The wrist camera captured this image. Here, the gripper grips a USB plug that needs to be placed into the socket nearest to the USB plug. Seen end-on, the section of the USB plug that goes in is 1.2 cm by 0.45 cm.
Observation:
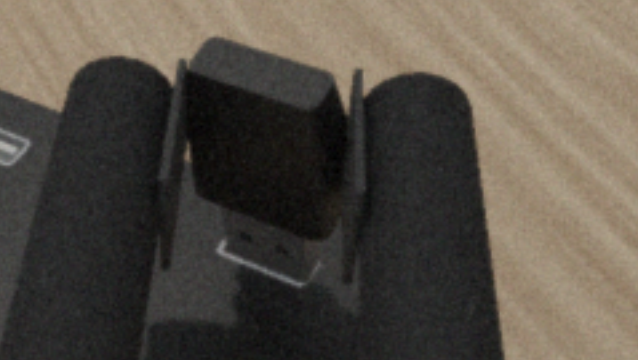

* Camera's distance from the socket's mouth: 15.7 cm
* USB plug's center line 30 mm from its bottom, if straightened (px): [277, 84]
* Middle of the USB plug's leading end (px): [273, 256]
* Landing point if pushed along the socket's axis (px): [272, 274]
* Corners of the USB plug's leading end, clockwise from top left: [241, 229], [321, 260], [306, 285], [225, 253]
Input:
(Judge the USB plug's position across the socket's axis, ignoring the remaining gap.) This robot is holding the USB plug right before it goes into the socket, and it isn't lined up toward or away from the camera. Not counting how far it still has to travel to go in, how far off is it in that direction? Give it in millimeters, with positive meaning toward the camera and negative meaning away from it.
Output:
+3.4 mm
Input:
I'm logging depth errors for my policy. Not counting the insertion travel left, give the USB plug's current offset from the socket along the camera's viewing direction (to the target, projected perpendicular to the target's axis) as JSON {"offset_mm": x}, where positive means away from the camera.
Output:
{"offset_mm": -3.4}
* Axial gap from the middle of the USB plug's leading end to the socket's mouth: 3.6 mm
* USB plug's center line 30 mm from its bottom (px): [262, 102]
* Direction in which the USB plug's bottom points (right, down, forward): [0.11, 0.57, 0.82]
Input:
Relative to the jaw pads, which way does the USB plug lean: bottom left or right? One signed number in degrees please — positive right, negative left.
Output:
5.2
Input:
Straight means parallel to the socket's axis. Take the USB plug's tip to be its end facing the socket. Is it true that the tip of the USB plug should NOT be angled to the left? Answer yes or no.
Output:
no
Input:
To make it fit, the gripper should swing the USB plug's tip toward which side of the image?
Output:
Left
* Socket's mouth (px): [268, 255]
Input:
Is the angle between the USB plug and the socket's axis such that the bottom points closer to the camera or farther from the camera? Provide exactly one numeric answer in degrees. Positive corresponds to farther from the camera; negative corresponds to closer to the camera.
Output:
5.2
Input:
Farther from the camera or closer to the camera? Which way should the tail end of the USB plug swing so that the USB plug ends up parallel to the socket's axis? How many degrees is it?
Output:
Farther, 5.2°
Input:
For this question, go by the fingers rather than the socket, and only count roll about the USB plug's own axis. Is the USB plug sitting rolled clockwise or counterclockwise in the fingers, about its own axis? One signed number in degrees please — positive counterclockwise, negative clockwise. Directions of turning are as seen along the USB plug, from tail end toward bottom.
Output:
-24.4
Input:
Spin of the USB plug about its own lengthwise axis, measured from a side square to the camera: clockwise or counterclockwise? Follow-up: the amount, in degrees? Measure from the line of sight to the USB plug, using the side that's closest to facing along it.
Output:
Clockwise, 30.3°
